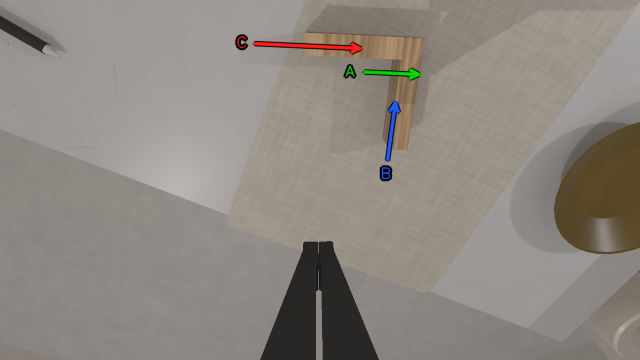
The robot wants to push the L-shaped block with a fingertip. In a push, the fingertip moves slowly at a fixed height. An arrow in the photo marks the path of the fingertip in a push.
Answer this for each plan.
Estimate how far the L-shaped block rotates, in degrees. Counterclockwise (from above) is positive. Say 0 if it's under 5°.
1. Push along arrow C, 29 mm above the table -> -10
